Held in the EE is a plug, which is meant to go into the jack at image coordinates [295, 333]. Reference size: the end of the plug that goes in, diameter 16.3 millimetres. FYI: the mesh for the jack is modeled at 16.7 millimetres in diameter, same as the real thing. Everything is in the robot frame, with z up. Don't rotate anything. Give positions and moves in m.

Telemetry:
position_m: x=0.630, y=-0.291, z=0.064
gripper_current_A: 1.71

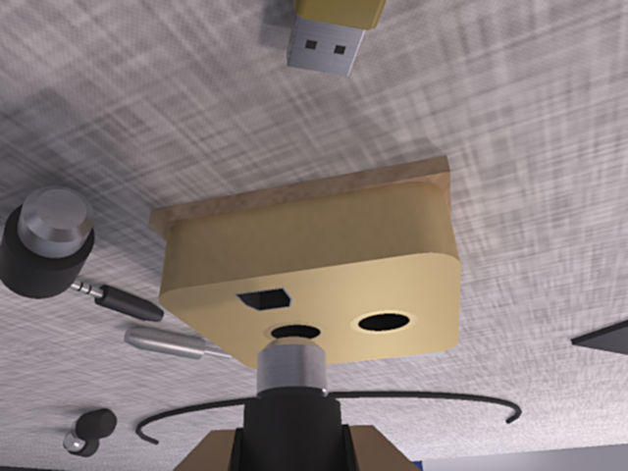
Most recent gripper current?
1.71 A
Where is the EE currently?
x=0.630, y=-0.291, z=0.064
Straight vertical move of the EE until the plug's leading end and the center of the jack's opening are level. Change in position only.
x=0.000, y=0.000, z=-0.017
